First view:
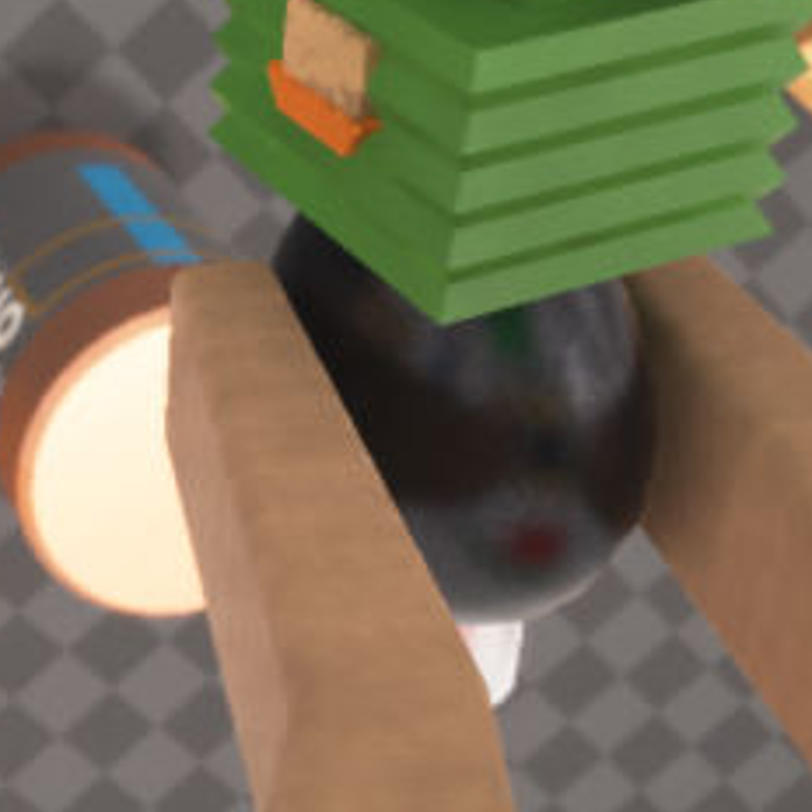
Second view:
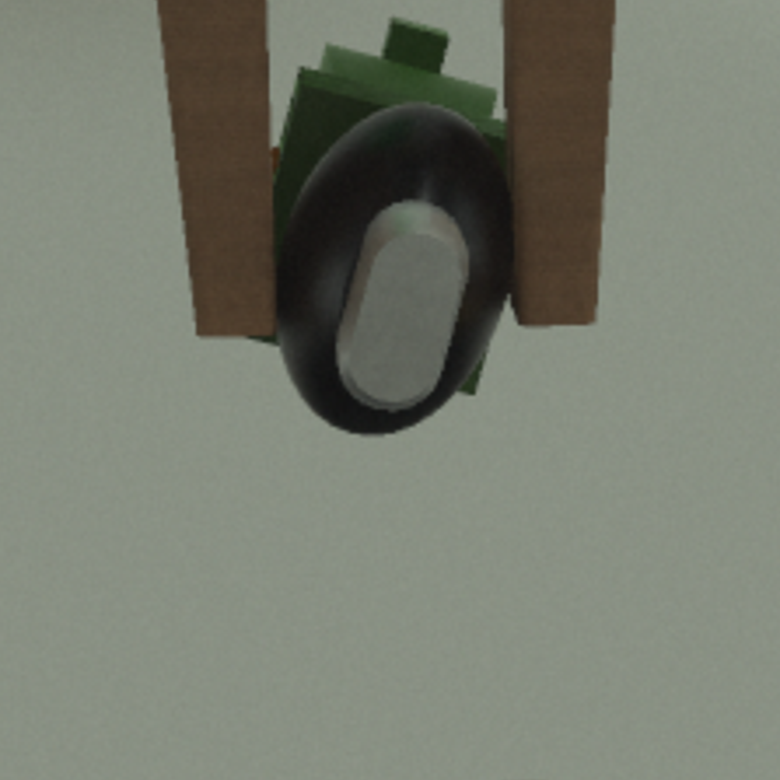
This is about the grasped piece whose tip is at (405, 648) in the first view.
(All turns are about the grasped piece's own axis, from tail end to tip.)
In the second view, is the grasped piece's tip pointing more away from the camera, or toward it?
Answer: Toward
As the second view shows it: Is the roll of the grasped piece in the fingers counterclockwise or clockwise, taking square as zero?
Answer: Clockwise
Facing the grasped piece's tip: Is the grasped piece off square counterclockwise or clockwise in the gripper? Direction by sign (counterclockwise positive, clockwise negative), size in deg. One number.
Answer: -17
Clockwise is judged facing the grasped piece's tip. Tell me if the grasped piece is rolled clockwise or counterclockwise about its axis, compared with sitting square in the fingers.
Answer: Clockwise
